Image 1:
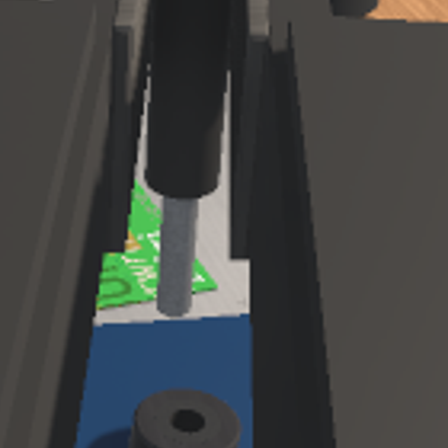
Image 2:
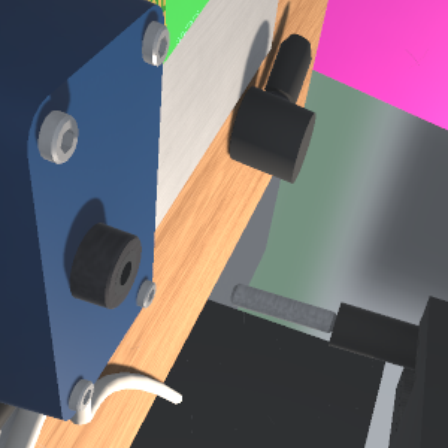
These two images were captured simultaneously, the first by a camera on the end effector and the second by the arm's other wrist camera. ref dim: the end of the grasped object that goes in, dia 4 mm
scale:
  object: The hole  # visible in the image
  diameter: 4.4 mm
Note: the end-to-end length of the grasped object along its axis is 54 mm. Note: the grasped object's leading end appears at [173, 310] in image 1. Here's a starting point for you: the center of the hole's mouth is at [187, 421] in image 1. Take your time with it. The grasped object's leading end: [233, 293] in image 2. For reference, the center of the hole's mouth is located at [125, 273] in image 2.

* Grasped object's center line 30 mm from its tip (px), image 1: [188, 81]
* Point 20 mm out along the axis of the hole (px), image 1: [208, 294]
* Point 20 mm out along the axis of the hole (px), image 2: [242, 313]
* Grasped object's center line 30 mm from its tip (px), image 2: [399, 342]
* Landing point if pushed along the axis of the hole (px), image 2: [126, 255]
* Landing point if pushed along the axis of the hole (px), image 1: [156, 421]
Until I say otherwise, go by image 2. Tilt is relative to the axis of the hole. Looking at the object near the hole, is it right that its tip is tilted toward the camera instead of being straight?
No
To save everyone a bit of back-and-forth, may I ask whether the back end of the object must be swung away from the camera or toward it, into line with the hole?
Away
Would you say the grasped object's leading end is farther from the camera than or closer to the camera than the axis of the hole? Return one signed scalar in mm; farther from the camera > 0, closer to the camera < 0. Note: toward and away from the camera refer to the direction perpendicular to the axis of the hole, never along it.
-3
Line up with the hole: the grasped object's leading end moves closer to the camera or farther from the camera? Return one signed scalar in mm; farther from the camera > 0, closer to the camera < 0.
+3
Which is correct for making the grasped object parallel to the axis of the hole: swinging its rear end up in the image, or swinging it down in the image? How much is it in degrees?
Down, 3 degrees
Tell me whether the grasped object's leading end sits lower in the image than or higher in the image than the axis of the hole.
Higher
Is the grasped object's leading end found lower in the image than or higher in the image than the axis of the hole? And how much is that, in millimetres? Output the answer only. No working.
Higher, 3 mm
